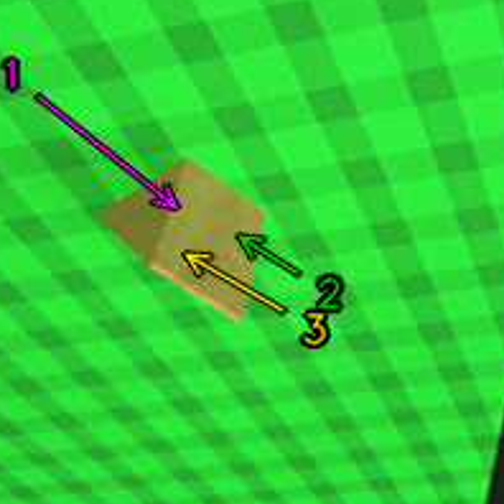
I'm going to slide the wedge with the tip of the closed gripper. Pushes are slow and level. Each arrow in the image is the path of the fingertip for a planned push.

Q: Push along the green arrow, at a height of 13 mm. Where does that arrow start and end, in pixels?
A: From (298, 273) to (240, 237)

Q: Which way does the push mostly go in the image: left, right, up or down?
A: left

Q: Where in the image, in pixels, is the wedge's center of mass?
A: (186, 239)

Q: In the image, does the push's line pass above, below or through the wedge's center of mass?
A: Above it

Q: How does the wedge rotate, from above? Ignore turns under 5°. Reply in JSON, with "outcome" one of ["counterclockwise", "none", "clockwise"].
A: {"outcome": "counterclockwise"}
